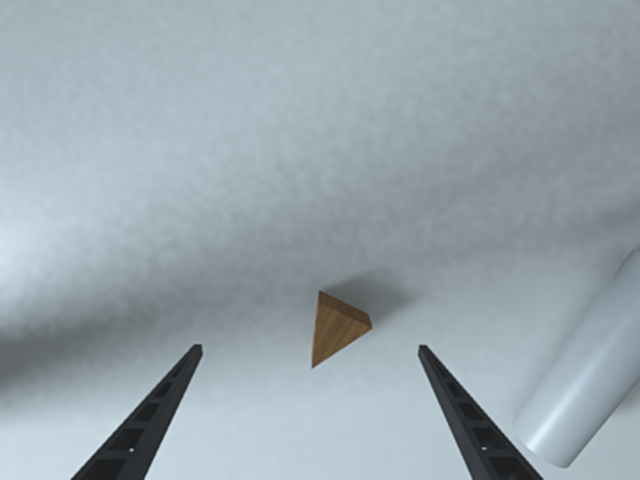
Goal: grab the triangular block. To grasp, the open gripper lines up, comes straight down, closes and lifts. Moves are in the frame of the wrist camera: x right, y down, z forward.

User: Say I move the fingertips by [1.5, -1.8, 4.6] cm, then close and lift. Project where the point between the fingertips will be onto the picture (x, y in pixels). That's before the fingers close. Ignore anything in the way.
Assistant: [337, 293]

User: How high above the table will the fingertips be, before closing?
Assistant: 0.6 cm

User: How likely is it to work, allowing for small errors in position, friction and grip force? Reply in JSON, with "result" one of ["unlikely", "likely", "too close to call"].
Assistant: {"result": "too close to call"}
